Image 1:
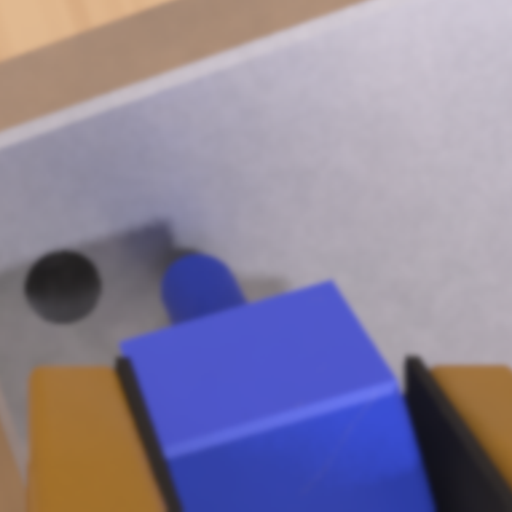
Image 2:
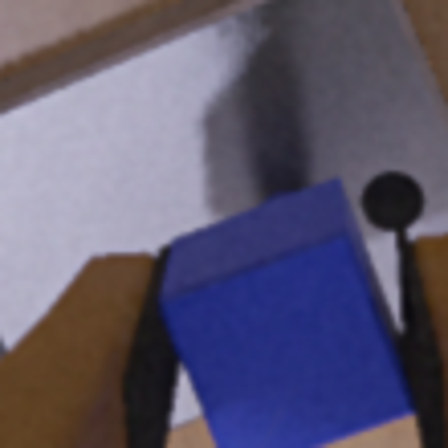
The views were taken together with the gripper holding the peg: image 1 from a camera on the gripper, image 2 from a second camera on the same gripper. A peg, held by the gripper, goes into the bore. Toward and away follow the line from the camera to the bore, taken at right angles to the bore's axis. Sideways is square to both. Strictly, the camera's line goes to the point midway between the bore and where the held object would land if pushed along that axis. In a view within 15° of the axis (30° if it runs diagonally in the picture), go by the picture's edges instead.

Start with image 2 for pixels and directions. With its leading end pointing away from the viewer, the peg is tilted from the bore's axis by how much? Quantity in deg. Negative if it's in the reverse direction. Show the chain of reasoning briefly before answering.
Leading end at (287, 220)
30 mm back along its center line: (287, 315)
If it were straight, that would be at (282, 323)
The difference has a component of 7.4 px toward the viewer
At about 12.1 px/mm, that's 7.4 / 12.1 = 0.6 mm
Its rear end leans asin(0.6 / 30) = 1° that way, so its leading end points away from the viewer
Final answer: 1

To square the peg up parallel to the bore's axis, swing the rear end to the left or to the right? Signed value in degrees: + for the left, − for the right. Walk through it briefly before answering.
Leading end at (287, 220)
30 mm back along its center line: (287, 315)
If it were straight, that would be at (282, 323)
The difference has a component of 5.1 px to the right
At about 12.61 px/mm, that's 5.1 / 12.61 = 0.4 mm
Its rear end leans asin(0.4 / 30) = 1° that way, so its leading end points to the left
Final answer: 1
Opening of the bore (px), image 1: (63, 287)
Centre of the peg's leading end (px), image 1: (197, 288)
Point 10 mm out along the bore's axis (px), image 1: (79, 332)
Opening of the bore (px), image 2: (392, 202)
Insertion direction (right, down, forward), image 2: [0.04, -0.17, 0.99]
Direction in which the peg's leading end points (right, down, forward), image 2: [0.02, -0.15, 0.99]
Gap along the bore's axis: 2.3 mm
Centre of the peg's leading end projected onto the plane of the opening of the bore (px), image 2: (287, 214)
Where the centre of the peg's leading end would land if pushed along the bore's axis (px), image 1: (192, 278)
